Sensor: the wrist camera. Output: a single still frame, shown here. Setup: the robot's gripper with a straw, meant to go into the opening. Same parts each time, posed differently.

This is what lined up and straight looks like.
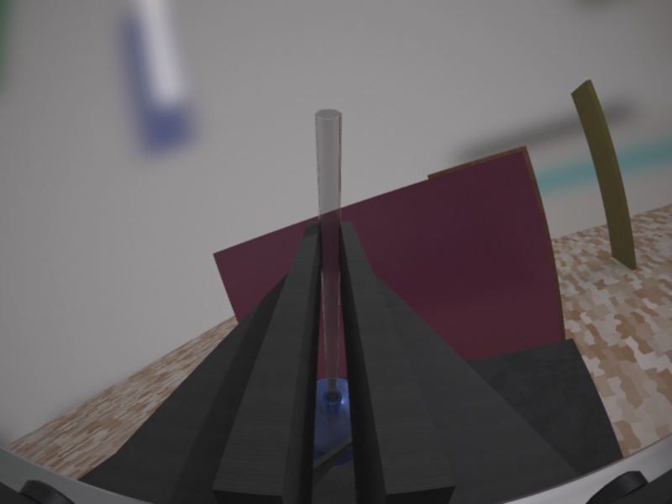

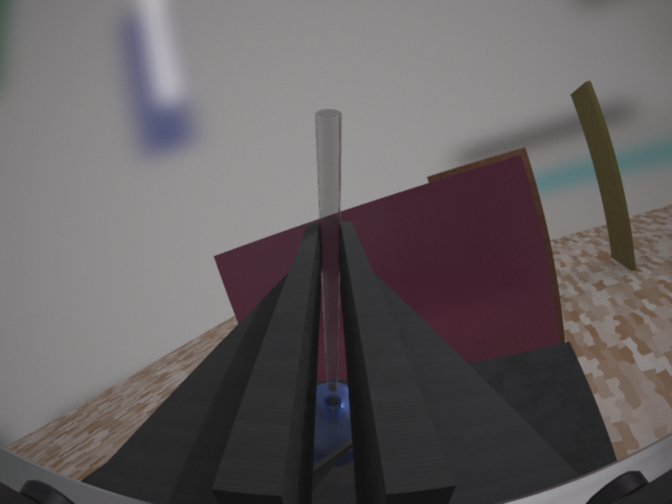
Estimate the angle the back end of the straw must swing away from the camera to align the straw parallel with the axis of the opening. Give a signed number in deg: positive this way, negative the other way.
0.0
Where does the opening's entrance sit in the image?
x=332, y=401
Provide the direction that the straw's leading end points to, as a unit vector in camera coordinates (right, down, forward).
[0.01, 0.69, 0.73]

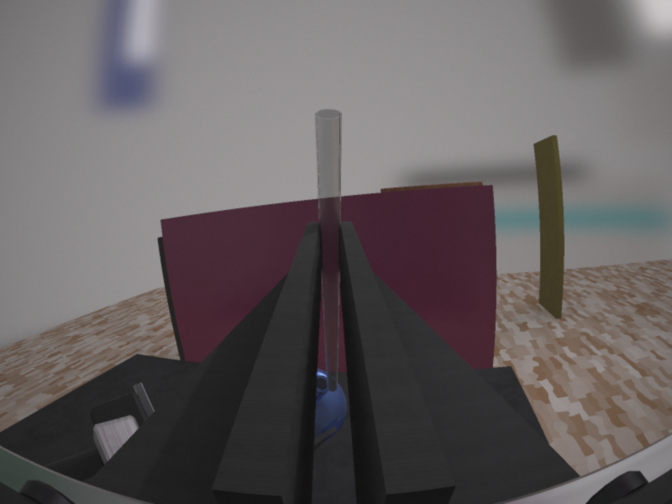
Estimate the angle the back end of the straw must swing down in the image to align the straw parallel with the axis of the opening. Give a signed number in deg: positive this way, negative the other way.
0.0
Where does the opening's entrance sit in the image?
x=321, y=383
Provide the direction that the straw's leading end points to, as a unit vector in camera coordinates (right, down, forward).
[0.01, 0.69, 0.73]

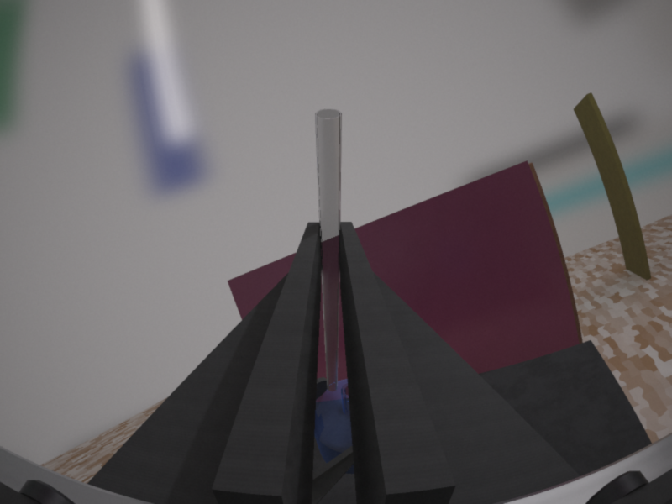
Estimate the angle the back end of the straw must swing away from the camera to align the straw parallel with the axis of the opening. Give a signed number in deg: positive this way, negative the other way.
5.9
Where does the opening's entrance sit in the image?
x=350, y=390
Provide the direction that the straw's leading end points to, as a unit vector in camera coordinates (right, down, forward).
[0.01, 0.69, 0.73]

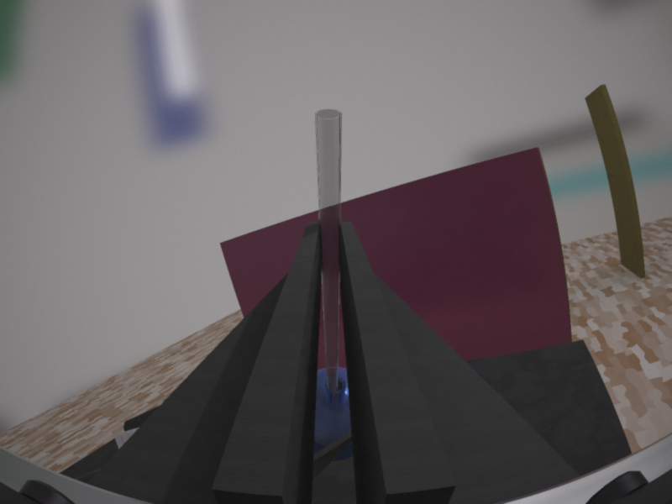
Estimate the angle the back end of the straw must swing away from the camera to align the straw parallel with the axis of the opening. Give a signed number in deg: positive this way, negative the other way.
-0.4
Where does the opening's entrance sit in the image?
x=335, y=385
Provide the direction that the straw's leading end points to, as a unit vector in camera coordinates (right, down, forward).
[0.01, 0.69, 0.73]

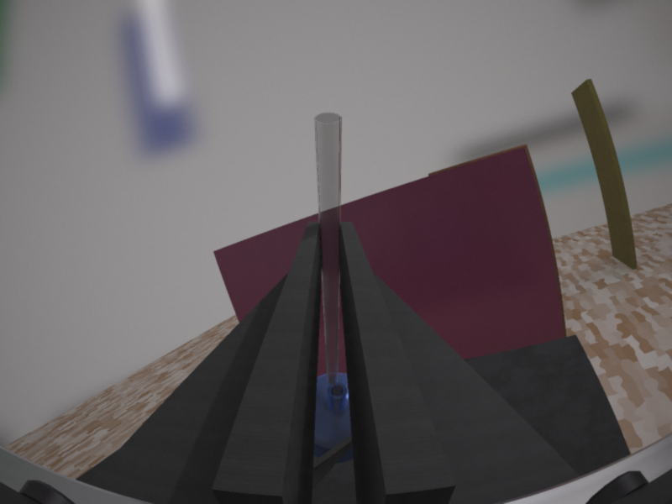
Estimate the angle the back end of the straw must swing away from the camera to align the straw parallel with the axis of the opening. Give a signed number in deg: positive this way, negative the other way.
2.3
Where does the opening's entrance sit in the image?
x=337, y=390
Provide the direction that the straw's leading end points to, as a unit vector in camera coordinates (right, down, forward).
[0.01, 0.66, 0.75]

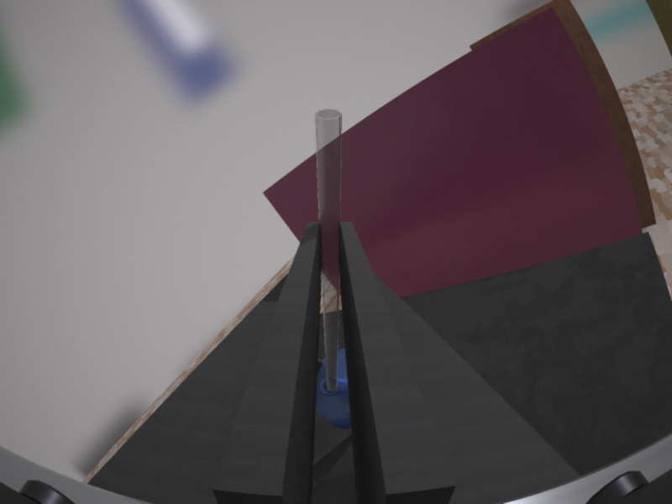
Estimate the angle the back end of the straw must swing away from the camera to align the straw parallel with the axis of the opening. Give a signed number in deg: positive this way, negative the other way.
17.9
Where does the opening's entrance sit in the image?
x=328, y=386
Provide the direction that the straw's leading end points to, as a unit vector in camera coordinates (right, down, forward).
[0.01, 0.69, 0.73]

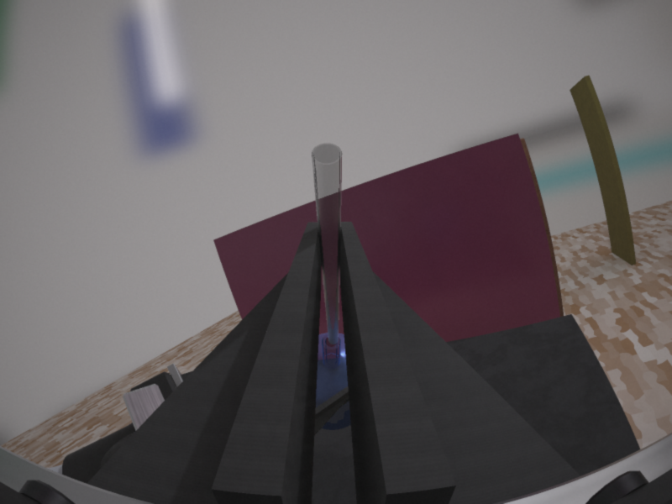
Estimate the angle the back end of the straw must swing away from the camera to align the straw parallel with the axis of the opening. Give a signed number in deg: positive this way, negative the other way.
15.7
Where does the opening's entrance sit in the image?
x=331, y=341
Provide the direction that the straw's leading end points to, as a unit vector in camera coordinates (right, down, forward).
[0.01, 0.46, 0.89]
